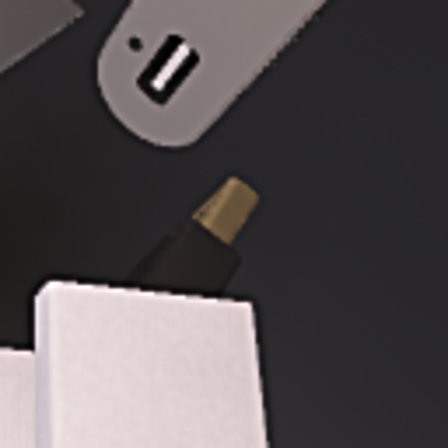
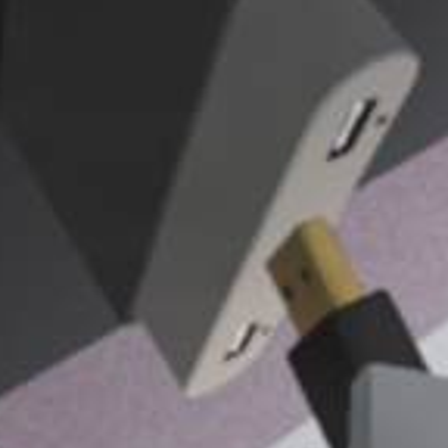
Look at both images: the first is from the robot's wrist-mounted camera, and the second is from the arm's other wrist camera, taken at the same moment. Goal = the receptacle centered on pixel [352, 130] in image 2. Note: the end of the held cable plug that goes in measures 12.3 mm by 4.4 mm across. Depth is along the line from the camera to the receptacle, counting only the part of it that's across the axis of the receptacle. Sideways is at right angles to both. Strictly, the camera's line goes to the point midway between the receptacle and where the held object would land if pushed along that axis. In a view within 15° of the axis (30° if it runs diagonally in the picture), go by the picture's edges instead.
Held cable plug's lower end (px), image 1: (221, 211)
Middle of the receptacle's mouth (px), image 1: (166, 71)
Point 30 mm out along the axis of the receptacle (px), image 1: (23, 213)
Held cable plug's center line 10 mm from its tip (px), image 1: (187, 261)
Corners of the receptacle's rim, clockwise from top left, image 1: (172, 29), (203, 57), (161, 109), (133, 83)
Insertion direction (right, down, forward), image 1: [0.63, -0.67, 0.40]
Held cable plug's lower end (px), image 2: (293, 240)
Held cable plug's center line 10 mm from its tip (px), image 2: (330, 314)
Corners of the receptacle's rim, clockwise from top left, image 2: (353, 104), (382, 94), (350, 153), (323, 164)
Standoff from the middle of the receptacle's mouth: 10.9 mm
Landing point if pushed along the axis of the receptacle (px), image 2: (245, 173)
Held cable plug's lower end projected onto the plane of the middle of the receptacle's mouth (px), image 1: (267, 159)
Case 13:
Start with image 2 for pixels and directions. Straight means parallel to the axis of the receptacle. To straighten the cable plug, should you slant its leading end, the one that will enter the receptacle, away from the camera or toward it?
away
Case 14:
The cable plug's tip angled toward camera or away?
toward
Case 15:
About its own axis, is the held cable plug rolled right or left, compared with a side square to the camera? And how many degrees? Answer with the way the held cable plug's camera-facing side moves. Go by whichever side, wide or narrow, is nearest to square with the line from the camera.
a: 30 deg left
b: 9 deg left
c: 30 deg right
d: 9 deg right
c
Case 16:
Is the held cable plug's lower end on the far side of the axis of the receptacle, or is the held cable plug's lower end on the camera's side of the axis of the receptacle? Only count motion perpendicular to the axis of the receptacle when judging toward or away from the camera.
Camera's side
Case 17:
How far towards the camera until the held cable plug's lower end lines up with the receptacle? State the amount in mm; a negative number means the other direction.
-9.8
